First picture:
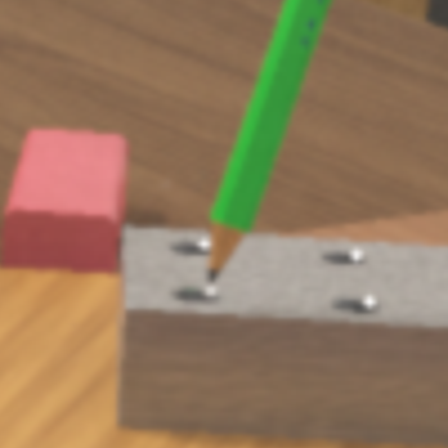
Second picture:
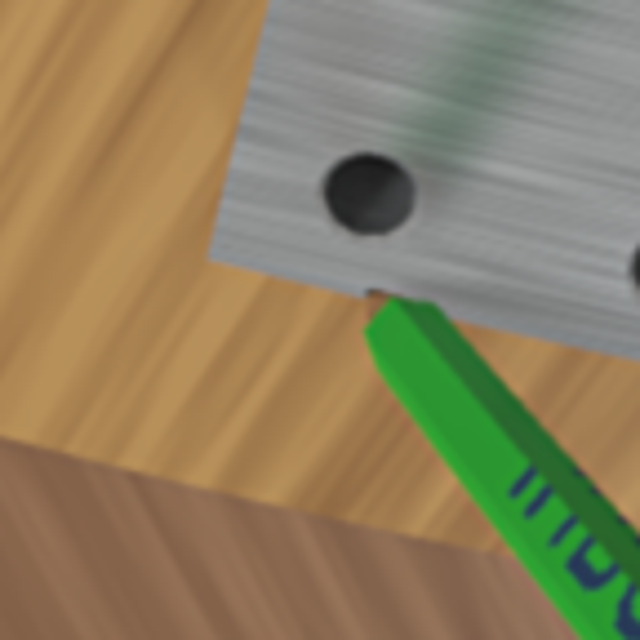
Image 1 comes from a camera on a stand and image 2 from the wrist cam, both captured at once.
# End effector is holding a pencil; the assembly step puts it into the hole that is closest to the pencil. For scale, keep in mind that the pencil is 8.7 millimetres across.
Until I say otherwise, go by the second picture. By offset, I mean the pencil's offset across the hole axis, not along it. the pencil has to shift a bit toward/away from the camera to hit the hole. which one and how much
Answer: toward, 8.0 mm
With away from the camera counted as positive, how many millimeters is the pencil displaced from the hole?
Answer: 8.0 mm
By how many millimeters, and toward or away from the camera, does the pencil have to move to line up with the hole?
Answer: 8.0 mm toward the camera.
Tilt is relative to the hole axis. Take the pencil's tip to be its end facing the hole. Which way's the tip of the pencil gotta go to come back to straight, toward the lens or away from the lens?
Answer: Toward
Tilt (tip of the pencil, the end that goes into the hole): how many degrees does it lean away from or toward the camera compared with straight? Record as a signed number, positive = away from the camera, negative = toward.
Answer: 11°
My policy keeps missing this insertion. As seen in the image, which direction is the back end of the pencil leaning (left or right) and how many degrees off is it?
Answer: Right, 17 degrees
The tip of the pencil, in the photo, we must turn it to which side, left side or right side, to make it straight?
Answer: right
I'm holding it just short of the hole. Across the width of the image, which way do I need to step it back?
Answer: To the left.
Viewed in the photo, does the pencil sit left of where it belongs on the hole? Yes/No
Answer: No
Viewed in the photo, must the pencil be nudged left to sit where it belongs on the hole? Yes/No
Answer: Yes
